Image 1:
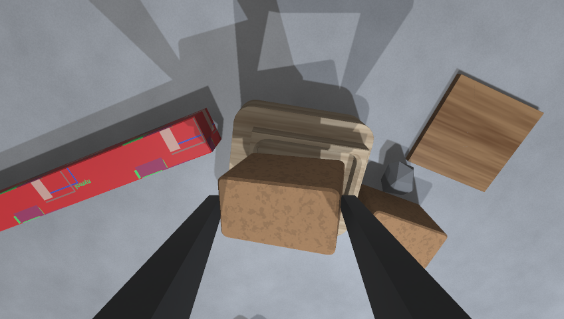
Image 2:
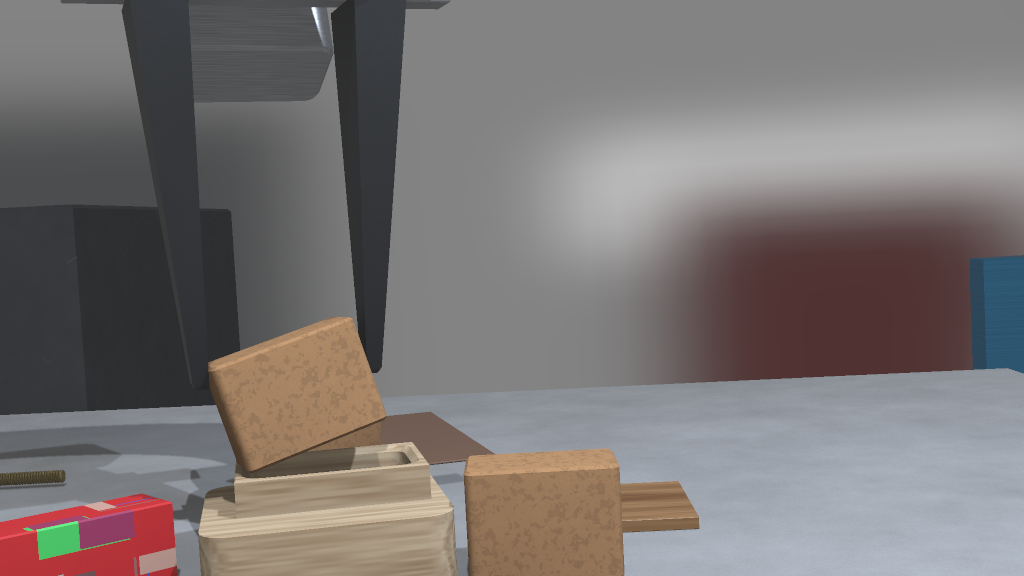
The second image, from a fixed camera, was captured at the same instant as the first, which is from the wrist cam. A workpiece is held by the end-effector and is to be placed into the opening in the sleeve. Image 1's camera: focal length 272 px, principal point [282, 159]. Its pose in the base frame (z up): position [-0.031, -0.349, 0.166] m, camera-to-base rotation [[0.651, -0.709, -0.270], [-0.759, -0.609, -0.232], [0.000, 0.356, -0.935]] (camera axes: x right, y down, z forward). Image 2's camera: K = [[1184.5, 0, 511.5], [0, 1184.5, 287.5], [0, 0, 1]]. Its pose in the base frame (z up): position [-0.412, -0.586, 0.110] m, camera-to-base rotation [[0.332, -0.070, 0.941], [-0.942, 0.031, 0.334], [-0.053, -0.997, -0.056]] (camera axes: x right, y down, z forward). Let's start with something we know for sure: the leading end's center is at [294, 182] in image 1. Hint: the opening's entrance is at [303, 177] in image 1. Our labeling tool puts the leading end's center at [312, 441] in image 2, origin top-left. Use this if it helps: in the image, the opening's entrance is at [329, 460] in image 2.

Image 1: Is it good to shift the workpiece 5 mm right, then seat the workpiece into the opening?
No. Tilt the workpiece's tail end 14.9° right and 5.2° away from the camera, pivoting on its leading end. Twist it 9.1° clockwise, as seen from its tail end. Then make that move, and push it straight in.
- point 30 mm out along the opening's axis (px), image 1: [309, 207]
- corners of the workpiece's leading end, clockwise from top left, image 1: [251, 153], [343, 161], [339, 211], [253, 199]
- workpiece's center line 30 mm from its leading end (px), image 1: [278, 210]
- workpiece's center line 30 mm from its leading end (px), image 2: [281, 355]
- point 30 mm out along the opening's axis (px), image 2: [323, 370]
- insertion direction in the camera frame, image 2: [0.05, 1.00, 0.06]
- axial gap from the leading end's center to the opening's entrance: 7 mm
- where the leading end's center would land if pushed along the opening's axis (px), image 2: [313, 462]
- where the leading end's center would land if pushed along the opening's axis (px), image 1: [294, 176]
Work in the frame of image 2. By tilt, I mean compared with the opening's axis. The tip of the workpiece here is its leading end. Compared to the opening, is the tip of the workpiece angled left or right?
Right.
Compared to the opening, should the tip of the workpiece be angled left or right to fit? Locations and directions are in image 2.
Left.
